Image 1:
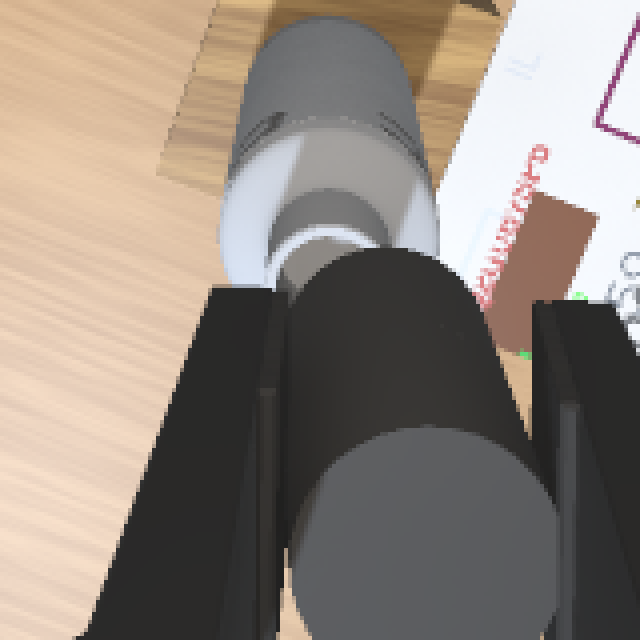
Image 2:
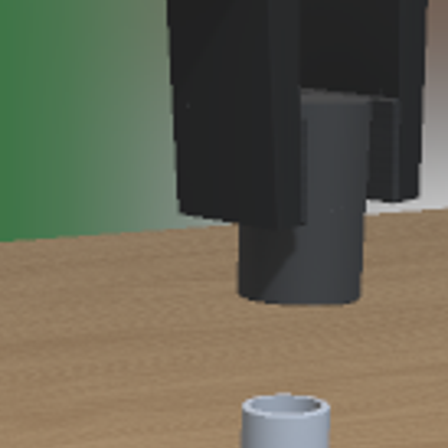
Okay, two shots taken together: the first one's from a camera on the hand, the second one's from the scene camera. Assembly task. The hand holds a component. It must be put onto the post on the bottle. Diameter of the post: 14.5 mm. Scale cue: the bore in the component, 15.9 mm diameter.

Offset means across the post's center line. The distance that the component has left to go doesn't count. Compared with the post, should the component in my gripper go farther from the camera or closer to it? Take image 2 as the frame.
It should go closer to the camera.

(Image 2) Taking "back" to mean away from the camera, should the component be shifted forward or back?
forward

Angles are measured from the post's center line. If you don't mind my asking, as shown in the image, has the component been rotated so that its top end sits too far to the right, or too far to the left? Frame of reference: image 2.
Its top end sits 1.7° too far to the right.

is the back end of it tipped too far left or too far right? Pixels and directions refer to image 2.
right

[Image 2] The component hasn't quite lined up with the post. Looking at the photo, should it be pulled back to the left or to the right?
It should be pulled back to the left.

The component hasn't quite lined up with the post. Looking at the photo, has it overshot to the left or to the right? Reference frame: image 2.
It has overshot to the right.

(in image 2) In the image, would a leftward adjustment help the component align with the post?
Yes

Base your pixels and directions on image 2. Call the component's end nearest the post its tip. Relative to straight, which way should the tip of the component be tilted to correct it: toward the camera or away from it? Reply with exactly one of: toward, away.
away

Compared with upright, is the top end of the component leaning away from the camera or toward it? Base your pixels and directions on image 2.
away

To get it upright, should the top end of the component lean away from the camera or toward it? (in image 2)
toward
